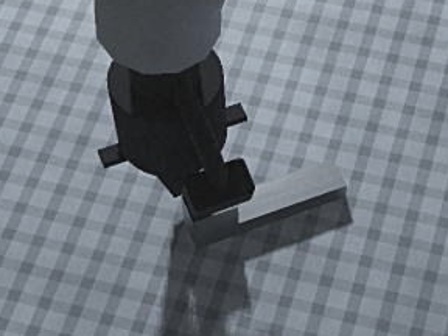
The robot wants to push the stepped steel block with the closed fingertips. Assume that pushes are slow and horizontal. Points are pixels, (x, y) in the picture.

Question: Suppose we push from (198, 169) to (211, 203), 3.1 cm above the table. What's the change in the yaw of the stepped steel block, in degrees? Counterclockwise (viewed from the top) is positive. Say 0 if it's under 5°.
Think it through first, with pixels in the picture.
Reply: In the picture, it goes mostly down.
The center of mass is at (249, 204). Projected to the push's height, it's at (248, 190).
The push's line passes left of the center of mass.
Pushing down, left of the center of mass, turns it counterclockwise.
Answer: 16
